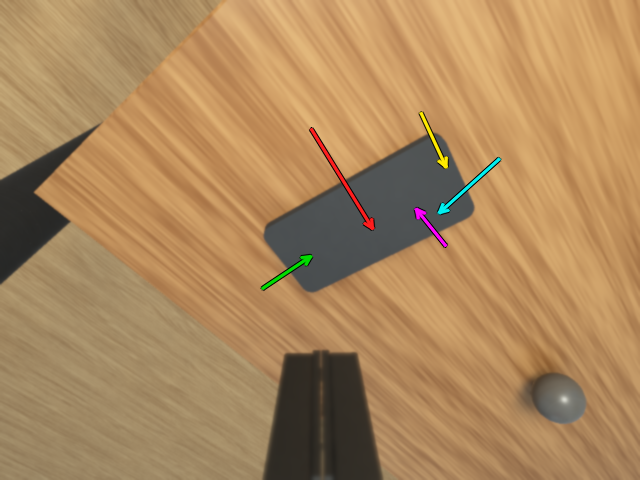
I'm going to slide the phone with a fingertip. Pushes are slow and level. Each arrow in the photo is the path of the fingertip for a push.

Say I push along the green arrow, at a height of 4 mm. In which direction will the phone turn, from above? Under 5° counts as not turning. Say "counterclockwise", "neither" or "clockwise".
neither
